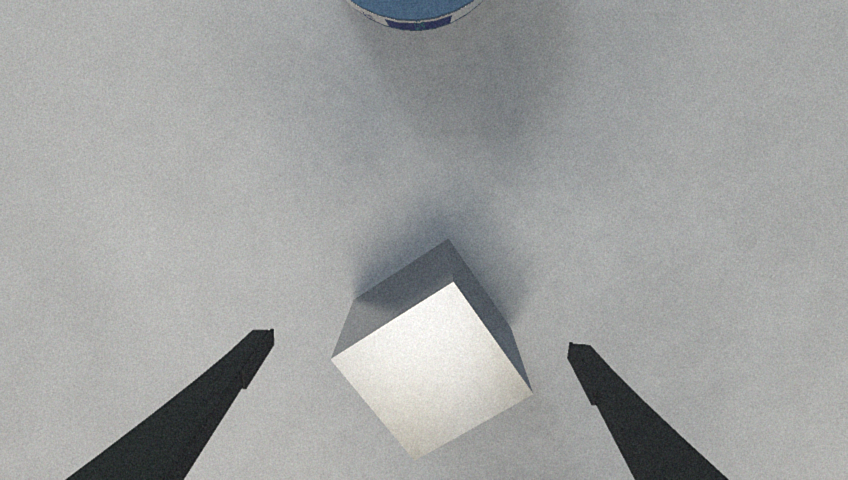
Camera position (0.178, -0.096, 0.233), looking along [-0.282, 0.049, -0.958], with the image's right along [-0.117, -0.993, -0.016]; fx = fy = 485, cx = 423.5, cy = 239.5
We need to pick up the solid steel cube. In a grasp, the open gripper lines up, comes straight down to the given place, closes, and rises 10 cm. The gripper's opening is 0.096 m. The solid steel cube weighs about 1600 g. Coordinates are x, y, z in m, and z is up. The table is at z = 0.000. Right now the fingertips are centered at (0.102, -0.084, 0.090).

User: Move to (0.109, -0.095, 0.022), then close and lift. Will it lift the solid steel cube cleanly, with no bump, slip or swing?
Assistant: No

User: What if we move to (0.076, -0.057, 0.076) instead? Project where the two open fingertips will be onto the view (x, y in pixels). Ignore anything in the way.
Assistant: (229, 386) and (486, 398)

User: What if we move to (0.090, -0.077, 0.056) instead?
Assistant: (291, 321) and (529, 332)
